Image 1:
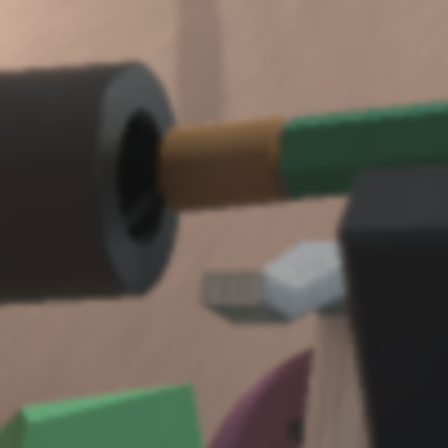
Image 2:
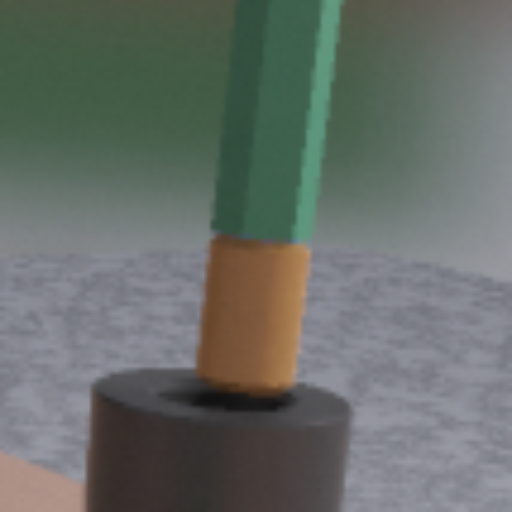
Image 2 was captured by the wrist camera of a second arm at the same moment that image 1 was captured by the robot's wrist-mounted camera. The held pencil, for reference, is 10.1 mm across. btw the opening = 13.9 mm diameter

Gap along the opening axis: 1.7 mm
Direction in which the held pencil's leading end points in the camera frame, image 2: [-0.11, 0.95, 0.30]
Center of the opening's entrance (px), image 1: (142, 177)
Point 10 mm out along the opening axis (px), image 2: (231, 296)
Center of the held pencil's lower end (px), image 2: (243, 386)
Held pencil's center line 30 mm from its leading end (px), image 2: (280, 77)
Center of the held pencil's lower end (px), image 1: (169, 171)
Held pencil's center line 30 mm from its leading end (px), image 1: (418, 145)
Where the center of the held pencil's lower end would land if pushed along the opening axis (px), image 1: (155, 172)
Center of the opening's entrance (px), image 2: (222, 394)
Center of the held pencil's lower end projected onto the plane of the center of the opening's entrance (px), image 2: (241, 402)
